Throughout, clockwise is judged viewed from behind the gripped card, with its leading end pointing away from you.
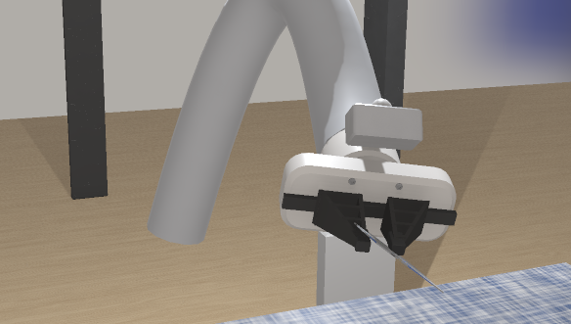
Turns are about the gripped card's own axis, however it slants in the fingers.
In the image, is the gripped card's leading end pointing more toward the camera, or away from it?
toward
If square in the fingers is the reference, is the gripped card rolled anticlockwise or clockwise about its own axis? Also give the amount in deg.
30 degrees anticlockwise
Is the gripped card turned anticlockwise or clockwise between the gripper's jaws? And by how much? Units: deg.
30 degrees anticlockwise
